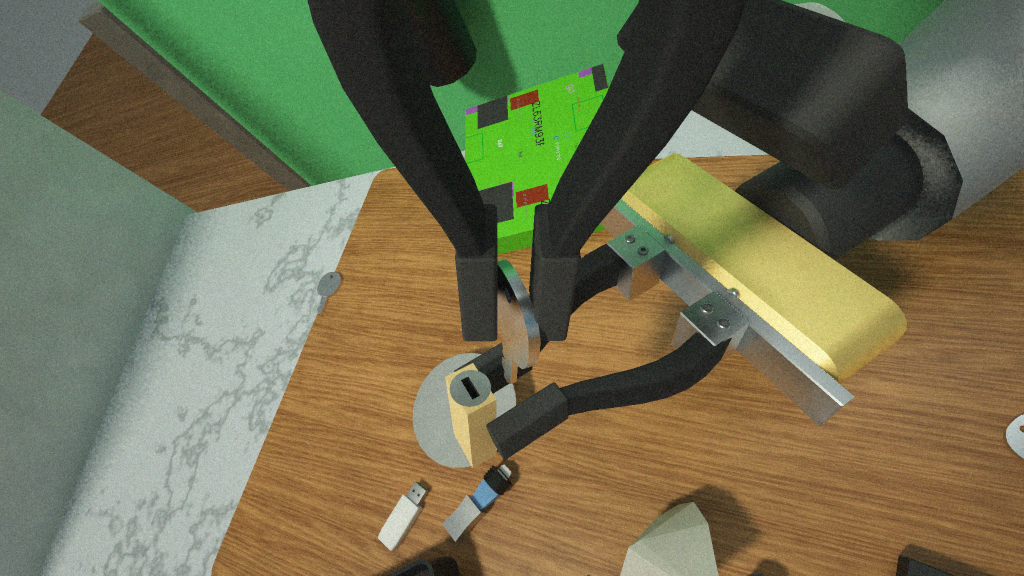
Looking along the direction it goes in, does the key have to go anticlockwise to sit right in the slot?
Yes

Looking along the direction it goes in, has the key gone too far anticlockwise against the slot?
No

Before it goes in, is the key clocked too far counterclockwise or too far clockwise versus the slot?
clockwise

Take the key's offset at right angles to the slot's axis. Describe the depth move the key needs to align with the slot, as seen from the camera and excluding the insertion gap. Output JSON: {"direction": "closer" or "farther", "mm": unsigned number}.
{"direction": "farther", "mm": 1}

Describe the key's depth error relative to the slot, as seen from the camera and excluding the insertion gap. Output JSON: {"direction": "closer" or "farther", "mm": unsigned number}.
{"direction": "closer", "mm": 1}

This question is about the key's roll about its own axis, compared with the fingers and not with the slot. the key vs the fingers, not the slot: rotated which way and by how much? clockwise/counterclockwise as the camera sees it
counterclockwise, 21°

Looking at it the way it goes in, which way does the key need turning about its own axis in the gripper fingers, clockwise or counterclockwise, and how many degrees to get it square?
21° clockwise

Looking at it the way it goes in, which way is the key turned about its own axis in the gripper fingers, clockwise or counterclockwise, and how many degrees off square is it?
21° counterclockwise

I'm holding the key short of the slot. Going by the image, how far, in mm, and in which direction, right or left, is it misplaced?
12 mm, right
